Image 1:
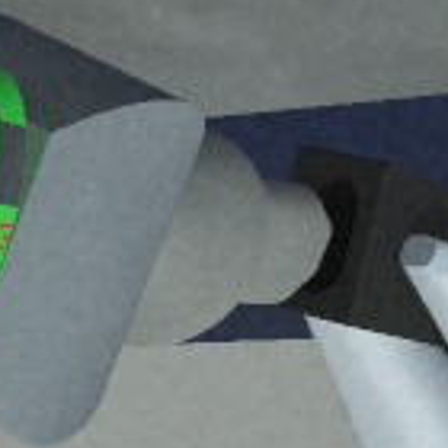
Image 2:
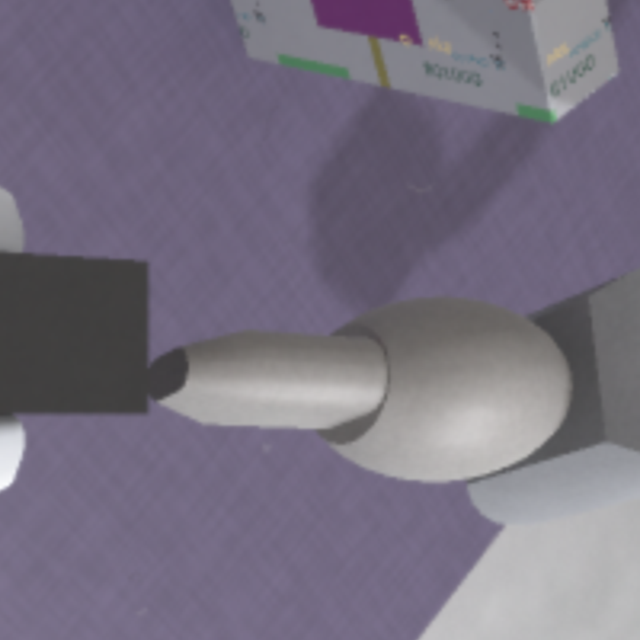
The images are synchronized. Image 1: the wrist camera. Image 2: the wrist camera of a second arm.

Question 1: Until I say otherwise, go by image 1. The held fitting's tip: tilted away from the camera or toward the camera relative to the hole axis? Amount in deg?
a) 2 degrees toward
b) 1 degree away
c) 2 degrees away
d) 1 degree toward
c

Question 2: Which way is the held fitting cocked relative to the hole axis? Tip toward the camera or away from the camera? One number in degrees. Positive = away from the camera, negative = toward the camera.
2

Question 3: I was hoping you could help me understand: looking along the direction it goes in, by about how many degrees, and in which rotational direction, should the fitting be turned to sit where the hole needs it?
12° counterclockwise

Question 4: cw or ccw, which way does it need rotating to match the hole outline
ccw

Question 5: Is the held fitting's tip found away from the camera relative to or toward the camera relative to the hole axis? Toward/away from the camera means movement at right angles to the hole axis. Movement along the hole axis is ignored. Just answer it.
Toward

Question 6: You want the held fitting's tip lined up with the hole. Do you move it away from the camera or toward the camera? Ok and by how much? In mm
3.1 mm away
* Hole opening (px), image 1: [323, 233]
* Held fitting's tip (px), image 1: [309, 245]
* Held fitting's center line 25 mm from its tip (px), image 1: [199, 238]
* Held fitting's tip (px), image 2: [167, 374]
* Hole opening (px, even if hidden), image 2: [89, 341]
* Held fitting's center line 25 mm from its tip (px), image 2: [379, 386]
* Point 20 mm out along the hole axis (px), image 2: [257, 346]
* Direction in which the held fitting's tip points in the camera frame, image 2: [-0.86, -0.04, -0.51]
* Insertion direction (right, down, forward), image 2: [-0.80, 0.00, -0.60]
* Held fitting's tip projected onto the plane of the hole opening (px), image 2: [101, 373]
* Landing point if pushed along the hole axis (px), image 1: [339, 254]

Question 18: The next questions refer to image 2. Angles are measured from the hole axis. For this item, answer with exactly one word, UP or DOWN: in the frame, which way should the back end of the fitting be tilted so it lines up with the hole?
UP

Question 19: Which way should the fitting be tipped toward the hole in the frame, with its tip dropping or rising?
dropping

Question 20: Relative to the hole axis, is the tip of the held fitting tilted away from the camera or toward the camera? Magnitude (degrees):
6 degrees away

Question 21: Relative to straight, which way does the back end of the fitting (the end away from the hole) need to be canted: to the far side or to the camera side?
Far side

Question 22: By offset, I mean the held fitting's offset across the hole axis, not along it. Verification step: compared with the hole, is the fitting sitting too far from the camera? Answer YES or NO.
NO
